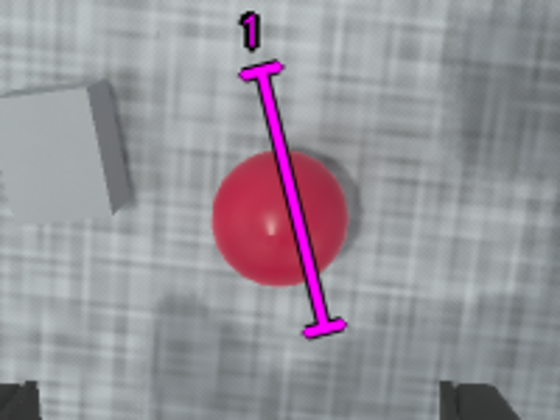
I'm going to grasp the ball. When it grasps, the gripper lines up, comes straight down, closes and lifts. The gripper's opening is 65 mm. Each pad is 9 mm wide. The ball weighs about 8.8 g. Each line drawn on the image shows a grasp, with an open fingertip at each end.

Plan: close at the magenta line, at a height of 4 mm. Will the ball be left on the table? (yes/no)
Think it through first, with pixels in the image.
Open fingertips: [261, 71] and [324, 328]
Way in: clear.
The fingers overlap it by 27 mm from their tips.
Width at the pads: 29 mm
Once gripped, the pads press on it head-on.
Weight: about 8.8 g
Center of mass: [280, 217], 2 mm horizontally from the middle of where it's gripped
The pads can hold that.
Answer: no
